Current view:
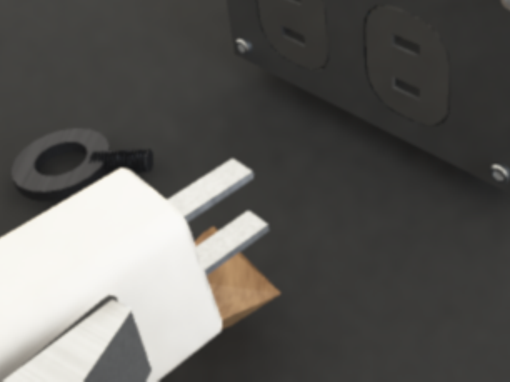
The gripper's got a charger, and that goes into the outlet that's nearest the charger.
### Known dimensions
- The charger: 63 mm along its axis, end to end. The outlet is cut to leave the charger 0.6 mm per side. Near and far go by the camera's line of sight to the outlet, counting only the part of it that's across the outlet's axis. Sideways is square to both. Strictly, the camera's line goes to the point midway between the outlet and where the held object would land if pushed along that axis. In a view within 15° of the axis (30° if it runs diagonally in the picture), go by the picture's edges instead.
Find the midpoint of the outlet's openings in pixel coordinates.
(406, 67)
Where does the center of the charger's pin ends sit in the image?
(252, 193)
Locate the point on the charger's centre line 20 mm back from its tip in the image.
(154, 260)
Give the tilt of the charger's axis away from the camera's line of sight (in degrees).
71.3
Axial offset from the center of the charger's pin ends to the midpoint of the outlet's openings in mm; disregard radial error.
49.2 mm
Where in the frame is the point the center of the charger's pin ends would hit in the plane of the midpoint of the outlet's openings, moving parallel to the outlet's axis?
(411, 63)
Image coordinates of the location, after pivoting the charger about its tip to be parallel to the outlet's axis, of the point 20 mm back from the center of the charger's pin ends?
(163, 266)
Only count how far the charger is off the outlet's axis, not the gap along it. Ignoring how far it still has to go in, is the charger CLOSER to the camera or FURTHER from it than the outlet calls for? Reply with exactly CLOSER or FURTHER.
CLOSER
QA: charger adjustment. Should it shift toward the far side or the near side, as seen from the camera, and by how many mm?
Far side, 2.3 mm
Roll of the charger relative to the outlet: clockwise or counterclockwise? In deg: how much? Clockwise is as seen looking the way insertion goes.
9.1 degrees counterclockwise
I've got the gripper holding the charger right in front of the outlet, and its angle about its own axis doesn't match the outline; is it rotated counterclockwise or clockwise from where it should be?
It's rotated 9.1° counterclockwise from where it should be.
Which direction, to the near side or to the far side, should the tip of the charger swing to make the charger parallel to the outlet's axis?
far side
